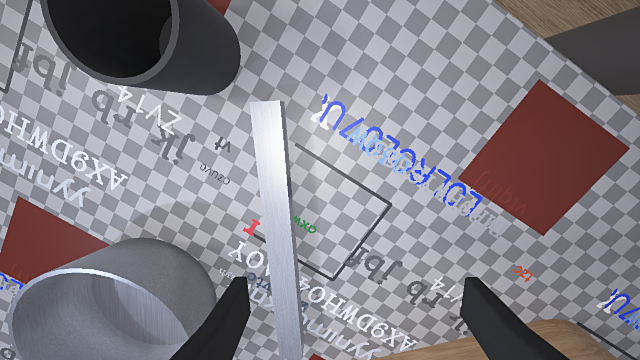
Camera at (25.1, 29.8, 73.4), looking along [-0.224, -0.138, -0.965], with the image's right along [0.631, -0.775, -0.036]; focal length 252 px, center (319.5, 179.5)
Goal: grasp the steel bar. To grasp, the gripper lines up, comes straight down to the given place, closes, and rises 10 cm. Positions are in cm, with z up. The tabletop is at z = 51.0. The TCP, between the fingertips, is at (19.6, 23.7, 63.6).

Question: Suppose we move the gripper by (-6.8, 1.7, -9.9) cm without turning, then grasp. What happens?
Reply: The fingers miss it, and close on air.

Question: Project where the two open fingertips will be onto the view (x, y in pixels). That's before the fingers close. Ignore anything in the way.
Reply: (224, 256) and (333, 256)

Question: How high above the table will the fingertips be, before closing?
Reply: 2.7 cm

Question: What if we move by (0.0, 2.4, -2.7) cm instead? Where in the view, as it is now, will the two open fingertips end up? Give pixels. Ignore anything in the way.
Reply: (228, 238) and (406, 237)

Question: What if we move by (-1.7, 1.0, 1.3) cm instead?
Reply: (197, 329) and (429, 331)
